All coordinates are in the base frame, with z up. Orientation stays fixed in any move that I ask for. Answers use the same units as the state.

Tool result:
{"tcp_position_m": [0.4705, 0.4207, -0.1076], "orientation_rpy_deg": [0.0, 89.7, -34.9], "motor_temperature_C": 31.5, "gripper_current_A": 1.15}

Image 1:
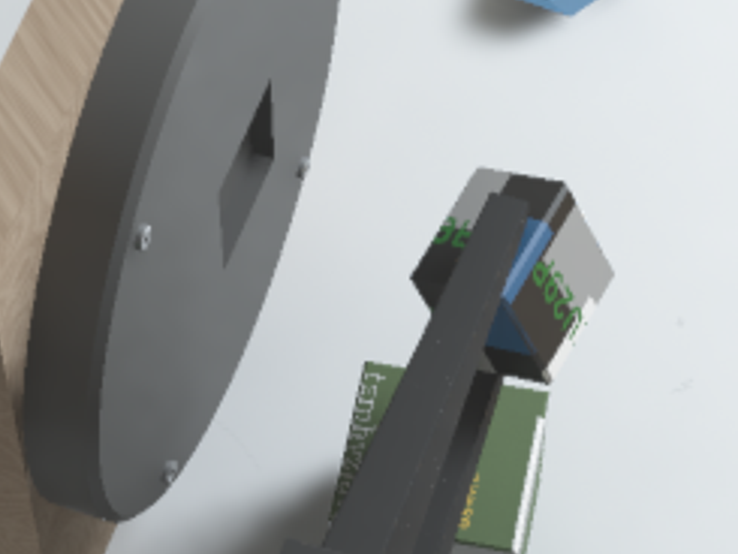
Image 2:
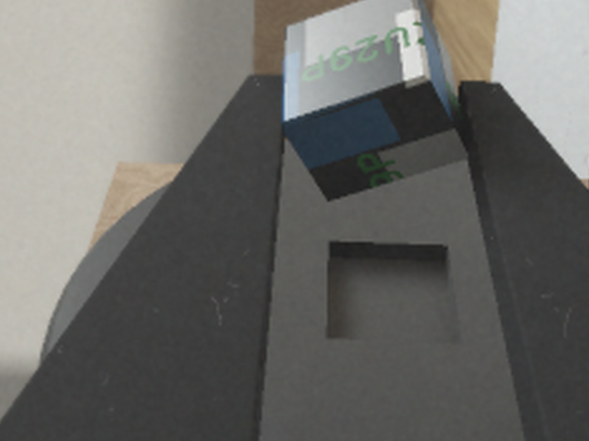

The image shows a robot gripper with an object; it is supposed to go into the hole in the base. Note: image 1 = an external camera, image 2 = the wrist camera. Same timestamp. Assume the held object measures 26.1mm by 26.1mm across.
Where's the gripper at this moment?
[0.4705, 0.4207, -0.1076]
